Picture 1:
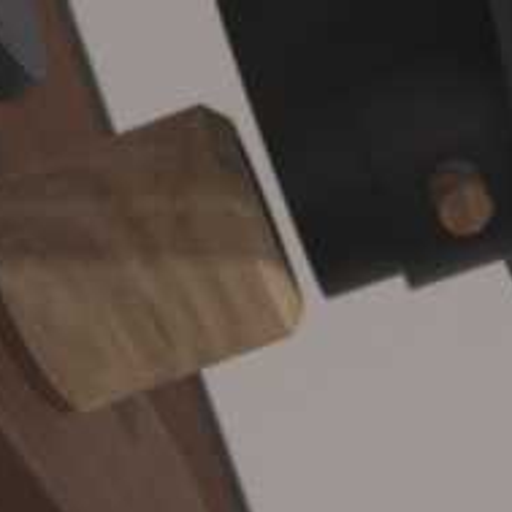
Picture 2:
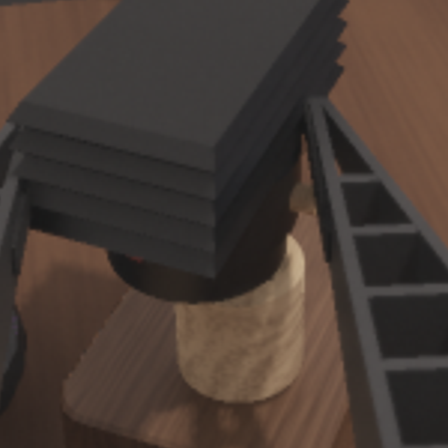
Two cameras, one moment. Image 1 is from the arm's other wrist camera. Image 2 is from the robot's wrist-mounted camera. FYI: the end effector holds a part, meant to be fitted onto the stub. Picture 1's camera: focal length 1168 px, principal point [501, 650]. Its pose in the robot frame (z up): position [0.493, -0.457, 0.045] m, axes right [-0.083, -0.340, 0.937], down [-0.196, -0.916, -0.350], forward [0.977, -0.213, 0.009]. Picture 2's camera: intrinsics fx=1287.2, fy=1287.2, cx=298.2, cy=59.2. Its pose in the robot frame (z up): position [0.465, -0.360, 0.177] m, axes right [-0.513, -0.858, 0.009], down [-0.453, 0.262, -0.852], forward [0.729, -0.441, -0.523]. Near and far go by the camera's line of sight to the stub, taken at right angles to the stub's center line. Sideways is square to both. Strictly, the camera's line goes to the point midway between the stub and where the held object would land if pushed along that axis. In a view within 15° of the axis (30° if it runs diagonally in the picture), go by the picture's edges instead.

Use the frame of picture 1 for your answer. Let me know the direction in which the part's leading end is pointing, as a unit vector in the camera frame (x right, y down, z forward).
[-0.95, 0.32, 0.00]

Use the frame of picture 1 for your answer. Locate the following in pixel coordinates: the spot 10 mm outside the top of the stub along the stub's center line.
[369, 179]

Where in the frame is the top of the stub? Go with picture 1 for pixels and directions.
[269, 216]

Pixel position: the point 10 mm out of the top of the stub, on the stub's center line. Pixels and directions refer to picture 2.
[237, 204]

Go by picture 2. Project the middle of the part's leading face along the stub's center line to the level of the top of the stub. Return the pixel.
[197, 255]

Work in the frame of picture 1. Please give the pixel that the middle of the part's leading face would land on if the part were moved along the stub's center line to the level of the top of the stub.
[247, 156]

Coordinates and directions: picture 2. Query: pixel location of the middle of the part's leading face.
[196, 243]

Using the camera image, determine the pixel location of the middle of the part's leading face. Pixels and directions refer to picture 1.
[271, 147]

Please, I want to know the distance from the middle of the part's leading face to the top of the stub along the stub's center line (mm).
2 mm

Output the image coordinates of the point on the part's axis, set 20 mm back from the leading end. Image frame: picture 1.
[471, 80]

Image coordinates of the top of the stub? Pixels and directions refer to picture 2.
[238, 252]

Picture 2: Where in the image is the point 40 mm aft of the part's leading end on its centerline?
[196, 30]

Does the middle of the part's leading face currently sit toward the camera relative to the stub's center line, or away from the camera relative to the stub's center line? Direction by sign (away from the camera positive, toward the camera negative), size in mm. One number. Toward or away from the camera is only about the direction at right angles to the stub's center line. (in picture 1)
4

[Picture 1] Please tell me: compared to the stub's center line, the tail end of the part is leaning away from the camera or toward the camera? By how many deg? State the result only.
toward, 1°

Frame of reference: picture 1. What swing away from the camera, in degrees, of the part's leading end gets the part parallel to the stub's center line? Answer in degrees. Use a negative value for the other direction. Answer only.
-1
